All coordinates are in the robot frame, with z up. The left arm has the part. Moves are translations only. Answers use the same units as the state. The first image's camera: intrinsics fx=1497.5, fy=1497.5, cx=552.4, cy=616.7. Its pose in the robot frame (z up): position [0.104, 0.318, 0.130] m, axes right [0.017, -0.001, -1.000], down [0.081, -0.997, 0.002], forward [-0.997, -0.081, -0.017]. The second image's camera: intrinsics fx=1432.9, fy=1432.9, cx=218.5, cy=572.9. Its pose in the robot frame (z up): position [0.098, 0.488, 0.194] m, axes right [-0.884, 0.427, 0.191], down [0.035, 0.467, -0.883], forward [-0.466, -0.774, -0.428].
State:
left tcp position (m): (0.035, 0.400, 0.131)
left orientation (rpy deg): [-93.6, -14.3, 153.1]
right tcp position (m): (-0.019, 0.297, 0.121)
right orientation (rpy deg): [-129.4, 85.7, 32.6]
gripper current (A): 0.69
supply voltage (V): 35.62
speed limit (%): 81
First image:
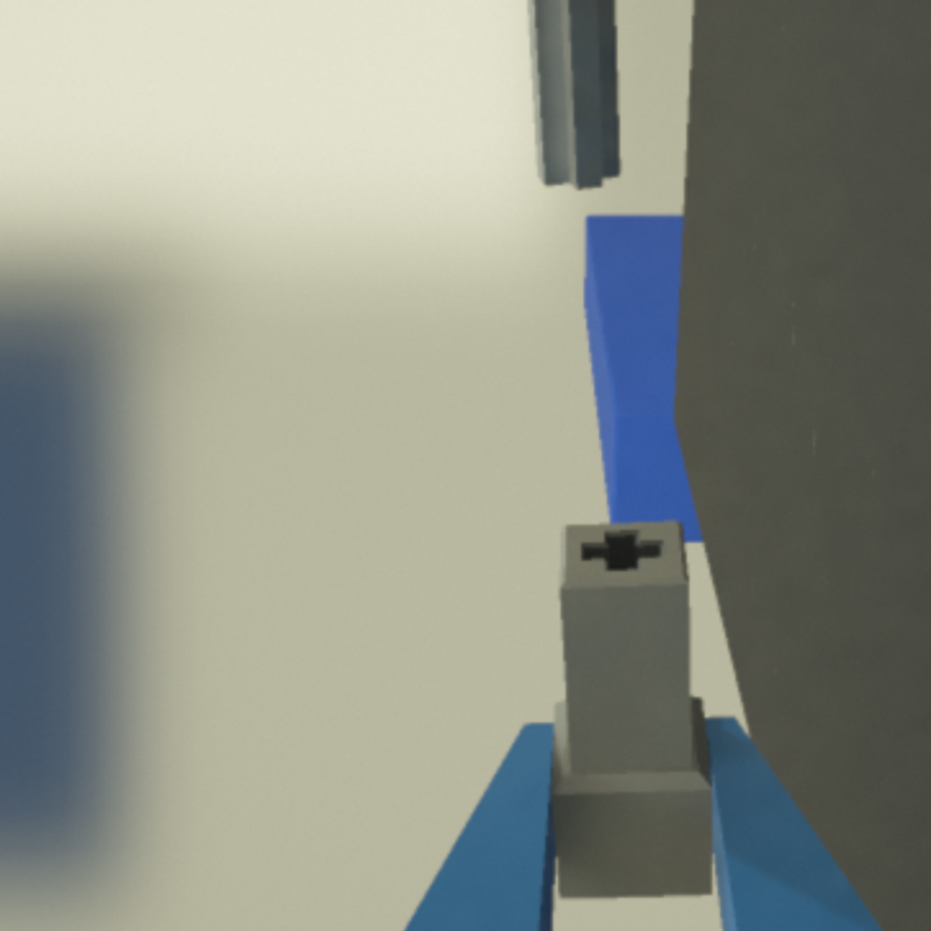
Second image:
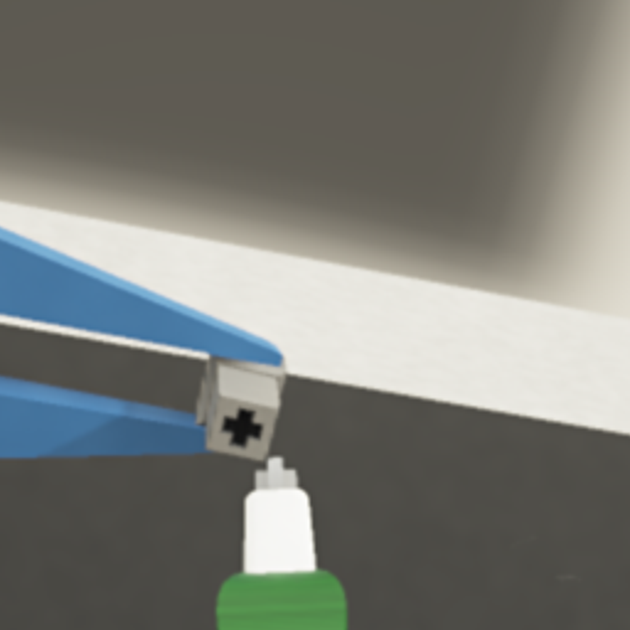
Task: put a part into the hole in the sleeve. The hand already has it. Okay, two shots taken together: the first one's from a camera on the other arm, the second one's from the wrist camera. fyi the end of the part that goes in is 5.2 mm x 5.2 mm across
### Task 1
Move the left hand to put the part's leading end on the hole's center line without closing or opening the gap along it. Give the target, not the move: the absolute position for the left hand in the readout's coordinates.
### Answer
(0.038, 0.398, 0.129)
